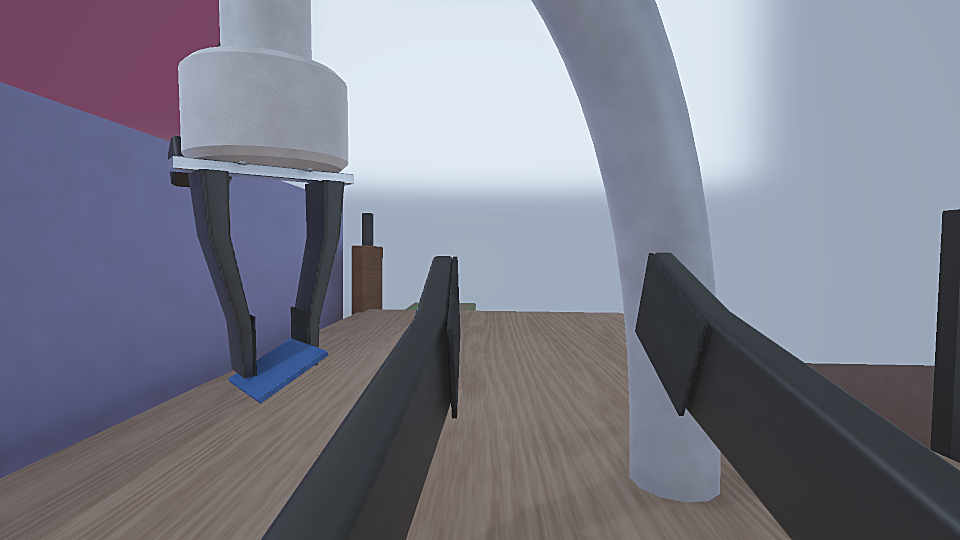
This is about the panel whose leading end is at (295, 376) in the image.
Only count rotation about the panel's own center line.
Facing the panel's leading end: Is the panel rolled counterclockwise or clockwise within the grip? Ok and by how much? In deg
27° counterclockwise
